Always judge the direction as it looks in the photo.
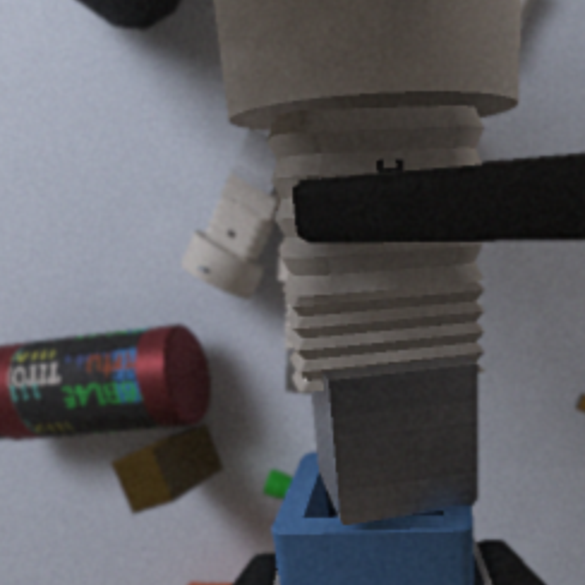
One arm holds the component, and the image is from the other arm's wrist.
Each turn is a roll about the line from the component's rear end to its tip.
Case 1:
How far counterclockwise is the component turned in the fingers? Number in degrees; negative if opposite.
17
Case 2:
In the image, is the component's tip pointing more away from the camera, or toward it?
away
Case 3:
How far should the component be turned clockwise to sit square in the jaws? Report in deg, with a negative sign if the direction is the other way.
17
